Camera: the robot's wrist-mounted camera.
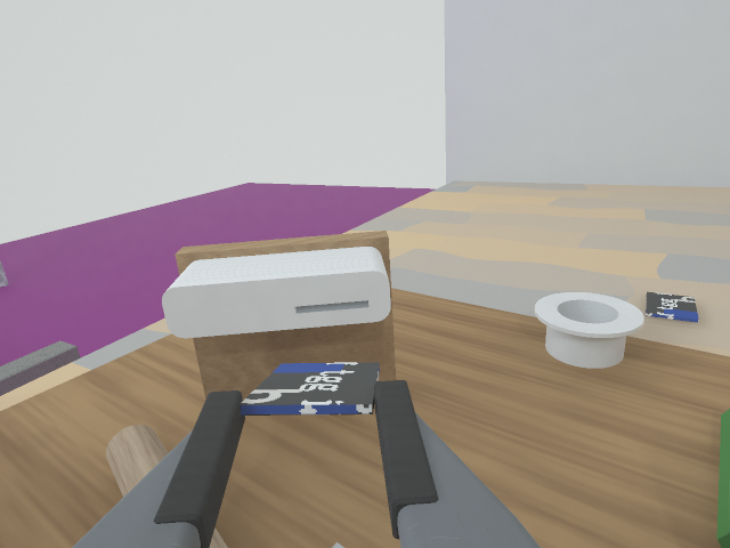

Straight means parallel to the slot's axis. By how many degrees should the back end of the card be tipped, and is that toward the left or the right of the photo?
8°, toward the right.
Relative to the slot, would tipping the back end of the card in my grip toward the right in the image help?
Yes
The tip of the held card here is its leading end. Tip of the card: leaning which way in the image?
Right
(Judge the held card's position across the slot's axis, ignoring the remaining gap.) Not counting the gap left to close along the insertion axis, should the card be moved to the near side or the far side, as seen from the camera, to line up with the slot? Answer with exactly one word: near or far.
far
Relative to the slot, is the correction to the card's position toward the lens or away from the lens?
Away from the lens
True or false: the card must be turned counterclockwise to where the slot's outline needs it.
True
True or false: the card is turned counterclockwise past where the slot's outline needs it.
False
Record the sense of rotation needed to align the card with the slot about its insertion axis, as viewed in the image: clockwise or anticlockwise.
anticlockwise
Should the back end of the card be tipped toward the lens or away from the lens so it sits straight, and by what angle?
Away from the lens, 17°
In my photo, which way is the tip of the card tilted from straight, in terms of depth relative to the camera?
Away from the camera
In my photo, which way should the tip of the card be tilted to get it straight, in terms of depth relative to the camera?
Toward the camera
